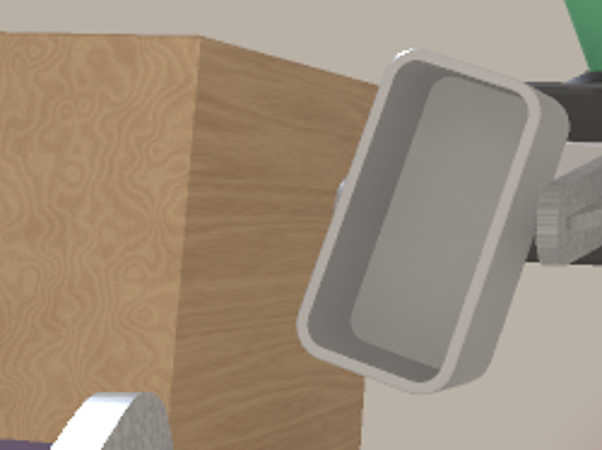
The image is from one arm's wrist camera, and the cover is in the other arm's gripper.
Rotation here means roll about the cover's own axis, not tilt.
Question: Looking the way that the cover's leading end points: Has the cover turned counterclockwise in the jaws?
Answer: Yes
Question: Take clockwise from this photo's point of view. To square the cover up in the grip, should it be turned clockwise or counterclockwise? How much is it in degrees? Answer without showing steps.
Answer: 16° counterclockwise
